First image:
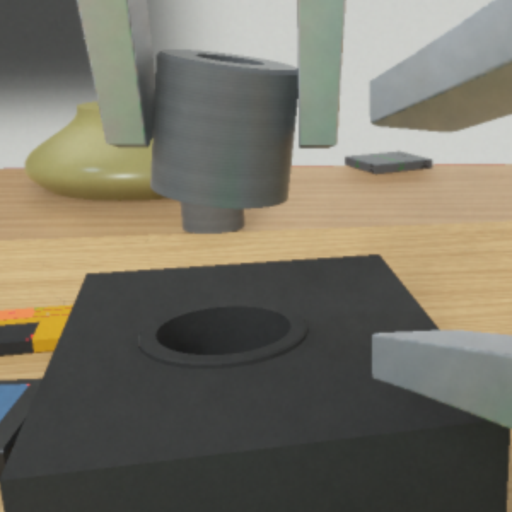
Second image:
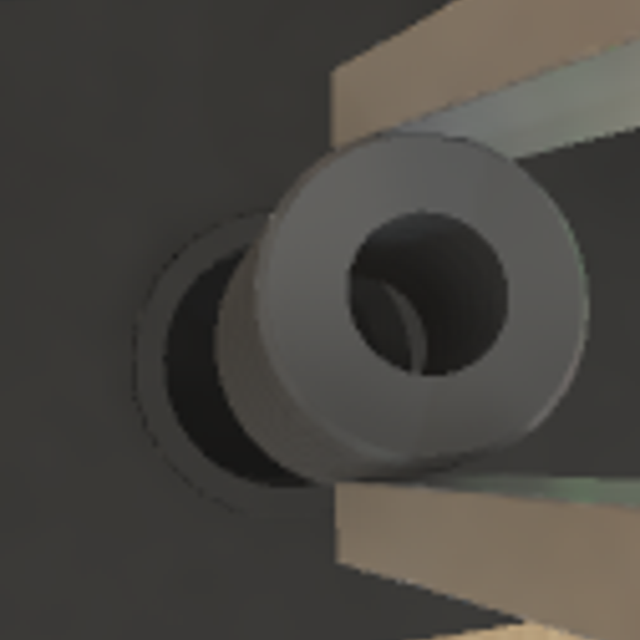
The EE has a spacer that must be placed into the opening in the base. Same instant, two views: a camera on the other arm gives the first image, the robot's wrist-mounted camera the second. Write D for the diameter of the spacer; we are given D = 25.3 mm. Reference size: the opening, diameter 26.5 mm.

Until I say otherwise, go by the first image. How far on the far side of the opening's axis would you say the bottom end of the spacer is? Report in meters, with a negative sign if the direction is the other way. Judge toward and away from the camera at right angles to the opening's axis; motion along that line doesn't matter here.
-0.0024
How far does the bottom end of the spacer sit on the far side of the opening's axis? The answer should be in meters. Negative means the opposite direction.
-0.0024
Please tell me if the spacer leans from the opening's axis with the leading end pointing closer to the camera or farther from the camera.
farther
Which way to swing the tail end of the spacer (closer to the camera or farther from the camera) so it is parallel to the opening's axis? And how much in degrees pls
farther, 3°
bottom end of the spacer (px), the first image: (220, 190)
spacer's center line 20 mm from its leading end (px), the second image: (414, 303)
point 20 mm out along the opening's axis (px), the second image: (318, 360)
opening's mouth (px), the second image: (288, 363)
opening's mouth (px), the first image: (224, 328)
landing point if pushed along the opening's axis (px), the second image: (309, 351)
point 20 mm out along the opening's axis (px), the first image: (218, 232)
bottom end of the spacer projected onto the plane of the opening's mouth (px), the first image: (229, 332)
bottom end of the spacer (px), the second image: (359, 345)
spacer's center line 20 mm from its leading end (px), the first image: (228, 82)
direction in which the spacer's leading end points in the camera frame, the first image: [-0.14, 0.94, 0.30]
